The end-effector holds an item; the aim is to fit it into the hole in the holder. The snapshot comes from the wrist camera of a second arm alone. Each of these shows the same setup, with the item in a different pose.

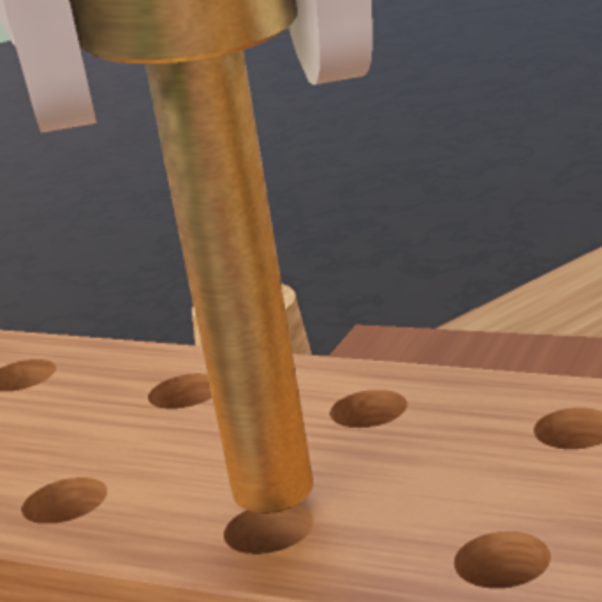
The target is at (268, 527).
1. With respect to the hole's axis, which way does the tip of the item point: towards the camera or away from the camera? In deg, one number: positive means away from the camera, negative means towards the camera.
4

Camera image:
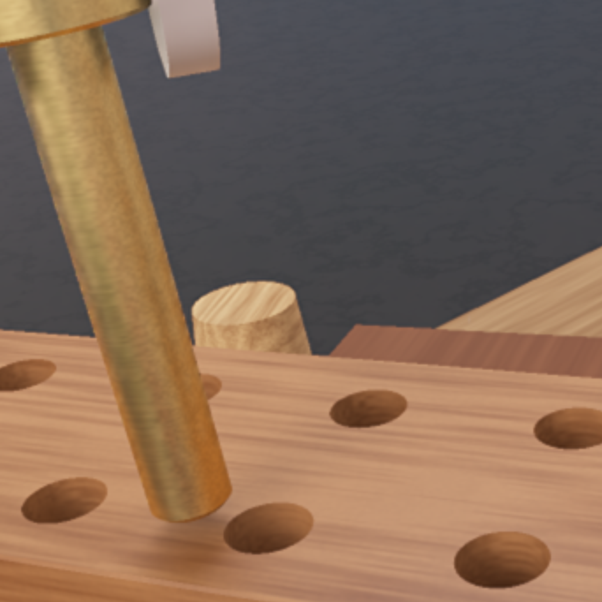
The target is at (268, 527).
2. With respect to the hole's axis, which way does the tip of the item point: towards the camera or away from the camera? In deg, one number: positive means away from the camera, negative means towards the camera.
-4

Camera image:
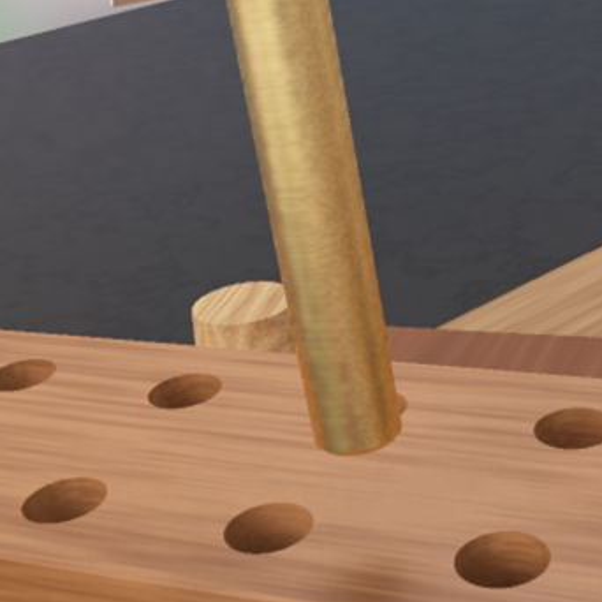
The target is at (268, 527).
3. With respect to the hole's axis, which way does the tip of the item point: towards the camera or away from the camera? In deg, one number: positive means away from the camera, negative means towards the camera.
-6
